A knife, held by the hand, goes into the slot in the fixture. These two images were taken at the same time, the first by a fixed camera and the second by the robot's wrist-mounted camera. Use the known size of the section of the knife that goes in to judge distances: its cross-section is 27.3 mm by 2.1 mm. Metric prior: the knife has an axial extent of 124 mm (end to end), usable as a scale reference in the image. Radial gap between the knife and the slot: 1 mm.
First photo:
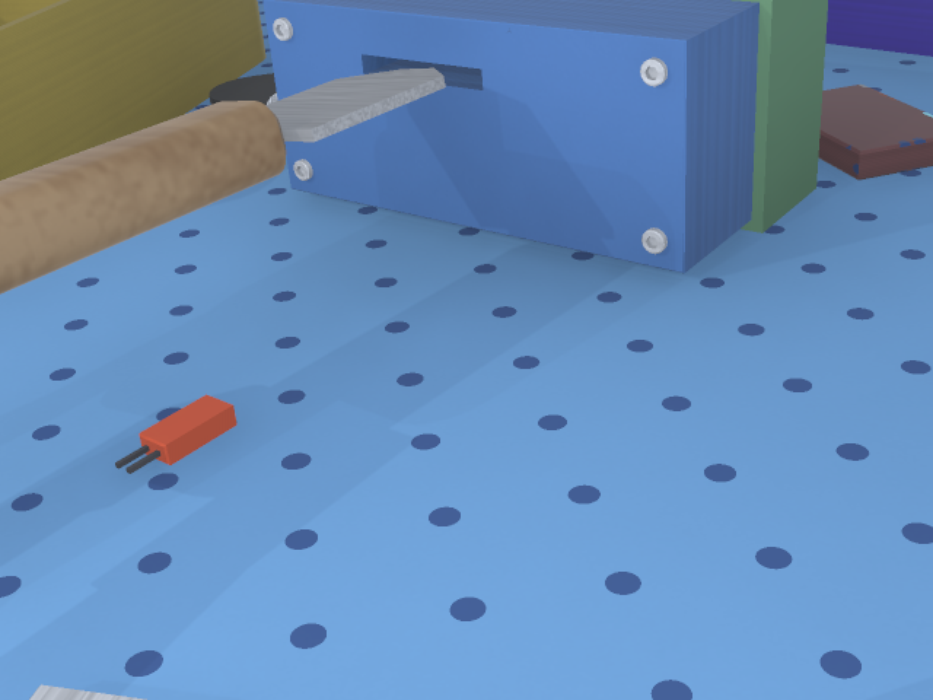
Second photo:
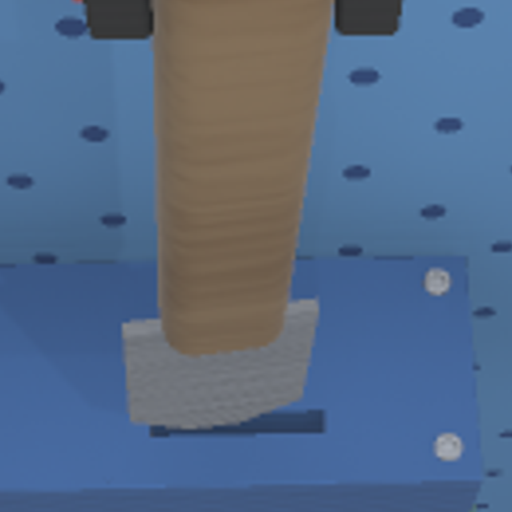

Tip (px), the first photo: [418, 71]
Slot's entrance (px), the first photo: [420, 71]
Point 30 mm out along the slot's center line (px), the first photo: [313, 117]
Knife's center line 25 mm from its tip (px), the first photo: [321, 109]
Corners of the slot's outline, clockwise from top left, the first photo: [361, 54], [481, 69], [483, 90], [363, 74]
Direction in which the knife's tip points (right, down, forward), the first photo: [0.64, -0.40, 0.66]
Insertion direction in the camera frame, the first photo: [0.59, -0.41, 0.69]
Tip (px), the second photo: [214, 423]
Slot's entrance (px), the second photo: [237, 423]
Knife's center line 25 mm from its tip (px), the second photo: [218, 360]
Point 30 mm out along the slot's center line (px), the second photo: [233, 349]
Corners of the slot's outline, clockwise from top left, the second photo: [148, 414], [324, 410], [325, 432], [148, 436]
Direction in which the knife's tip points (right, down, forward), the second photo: [-0.07, 0.35, 0.93]
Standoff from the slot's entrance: 4.9 mm
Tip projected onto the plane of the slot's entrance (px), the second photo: [215, 433]
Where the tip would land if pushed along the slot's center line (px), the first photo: [434, 64]

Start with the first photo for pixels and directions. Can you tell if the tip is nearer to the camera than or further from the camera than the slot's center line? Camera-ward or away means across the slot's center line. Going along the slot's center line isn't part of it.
Nearer

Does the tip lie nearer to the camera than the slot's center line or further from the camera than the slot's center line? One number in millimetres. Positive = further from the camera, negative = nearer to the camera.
-4.0

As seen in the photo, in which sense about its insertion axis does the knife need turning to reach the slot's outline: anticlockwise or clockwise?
clockwise

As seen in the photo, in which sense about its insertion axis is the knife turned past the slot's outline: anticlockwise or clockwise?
anticlockwise

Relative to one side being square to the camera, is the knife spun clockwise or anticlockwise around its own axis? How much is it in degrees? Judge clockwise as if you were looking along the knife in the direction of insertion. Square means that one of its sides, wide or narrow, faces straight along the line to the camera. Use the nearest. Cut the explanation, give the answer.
14° clockwise

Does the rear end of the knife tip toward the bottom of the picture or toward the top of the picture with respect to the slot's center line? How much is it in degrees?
1° up

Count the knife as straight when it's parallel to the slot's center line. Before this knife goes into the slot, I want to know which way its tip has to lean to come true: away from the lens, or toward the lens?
Away from the lens

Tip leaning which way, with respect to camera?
Toward the camera.

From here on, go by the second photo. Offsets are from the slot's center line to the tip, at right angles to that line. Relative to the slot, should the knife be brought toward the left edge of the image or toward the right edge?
It should be brought toward the right edge.
